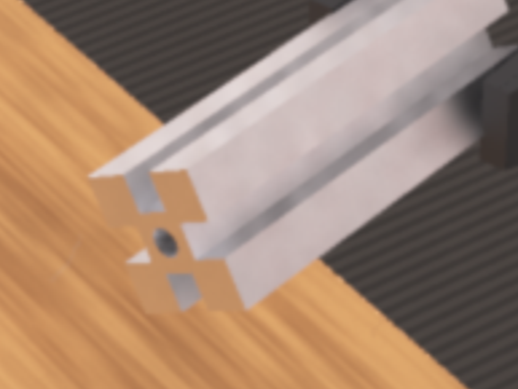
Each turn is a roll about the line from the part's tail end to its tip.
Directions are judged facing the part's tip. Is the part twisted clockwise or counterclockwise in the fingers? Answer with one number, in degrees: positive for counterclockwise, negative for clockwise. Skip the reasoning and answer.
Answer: 30
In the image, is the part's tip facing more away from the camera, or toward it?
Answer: toward
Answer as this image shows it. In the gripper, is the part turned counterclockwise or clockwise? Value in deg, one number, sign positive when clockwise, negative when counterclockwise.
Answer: -30
